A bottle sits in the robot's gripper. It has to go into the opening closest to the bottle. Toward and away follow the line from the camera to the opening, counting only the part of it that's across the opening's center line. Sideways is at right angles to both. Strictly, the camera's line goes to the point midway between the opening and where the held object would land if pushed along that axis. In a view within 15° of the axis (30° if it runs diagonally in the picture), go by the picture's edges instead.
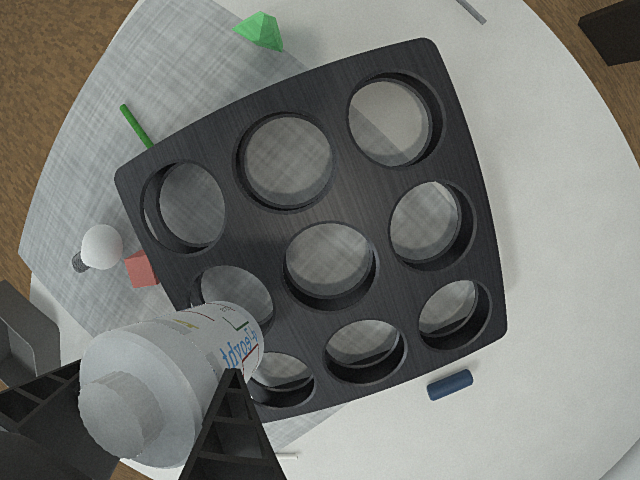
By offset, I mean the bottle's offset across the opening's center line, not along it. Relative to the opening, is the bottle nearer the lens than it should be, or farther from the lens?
Farther
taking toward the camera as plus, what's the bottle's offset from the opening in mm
-9.8 mm
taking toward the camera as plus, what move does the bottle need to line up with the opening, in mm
+9.8 mm
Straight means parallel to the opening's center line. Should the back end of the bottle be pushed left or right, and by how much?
Right, 12°
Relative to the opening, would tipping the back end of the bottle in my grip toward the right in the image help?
Yes
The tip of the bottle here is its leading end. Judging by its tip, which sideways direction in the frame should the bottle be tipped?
Left
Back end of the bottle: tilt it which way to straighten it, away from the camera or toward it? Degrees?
Away from the camera, 17°
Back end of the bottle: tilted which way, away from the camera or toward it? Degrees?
Toward the camera, 17°
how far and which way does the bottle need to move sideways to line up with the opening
6.5 mm left
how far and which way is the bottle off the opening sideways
6.5 mm right
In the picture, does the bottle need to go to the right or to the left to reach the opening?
It needs to go to the left.
